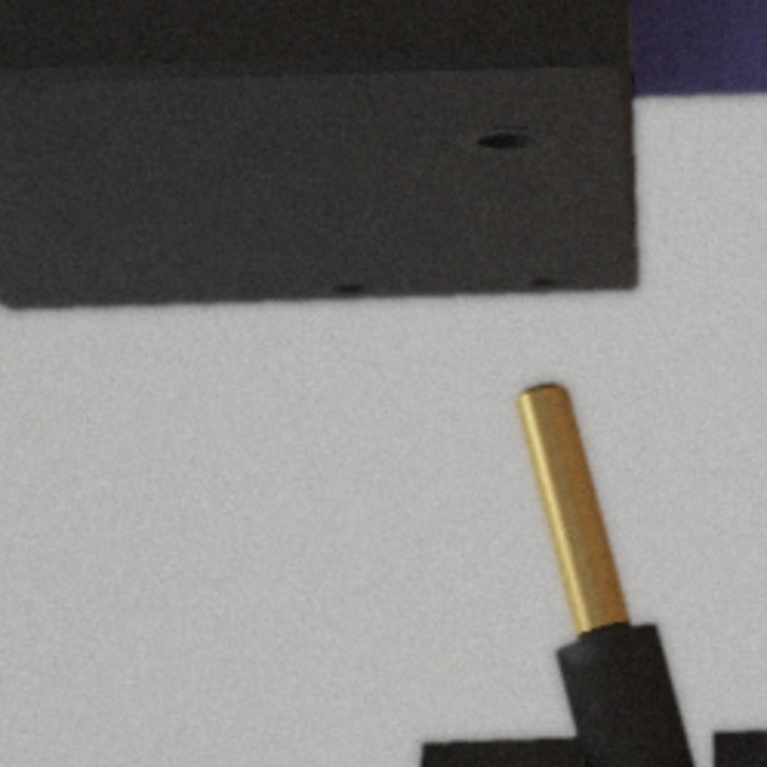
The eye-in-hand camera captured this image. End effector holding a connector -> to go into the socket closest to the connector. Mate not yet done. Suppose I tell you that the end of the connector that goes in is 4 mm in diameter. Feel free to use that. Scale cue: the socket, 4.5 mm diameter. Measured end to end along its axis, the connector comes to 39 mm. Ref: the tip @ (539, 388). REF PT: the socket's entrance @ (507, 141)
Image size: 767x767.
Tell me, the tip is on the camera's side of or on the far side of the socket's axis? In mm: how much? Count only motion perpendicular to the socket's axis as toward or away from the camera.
4.5 mm to the camera's side

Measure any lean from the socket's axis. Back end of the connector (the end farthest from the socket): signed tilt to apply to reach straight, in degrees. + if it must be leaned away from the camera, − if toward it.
8°

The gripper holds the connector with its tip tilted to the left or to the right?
The tip is tilted to the left.

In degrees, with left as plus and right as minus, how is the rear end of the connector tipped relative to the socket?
-13°

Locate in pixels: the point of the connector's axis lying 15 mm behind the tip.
(594, 595)

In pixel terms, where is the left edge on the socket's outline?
(476, 141)

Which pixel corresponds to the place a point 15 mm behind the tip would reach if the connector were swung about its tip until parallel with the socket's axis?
(546, 605)

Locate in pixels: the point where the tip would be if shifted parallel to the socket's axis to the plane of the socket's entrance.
(532, 125)

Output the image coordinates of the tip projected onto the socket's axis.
(515, 396)
